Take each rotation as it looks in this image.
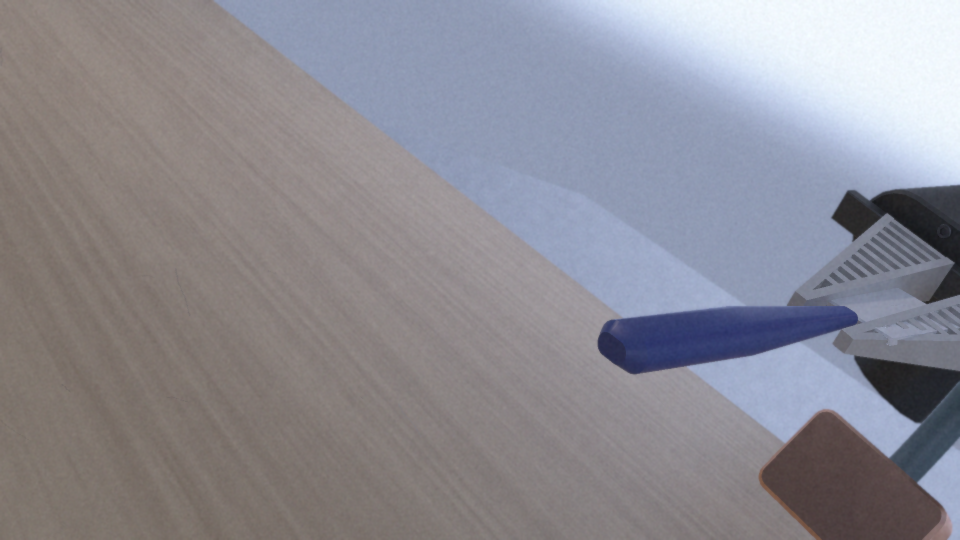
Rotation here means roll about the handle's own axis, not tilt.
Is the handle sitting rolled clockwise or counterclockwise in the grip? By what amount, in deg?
9° counterclockwise
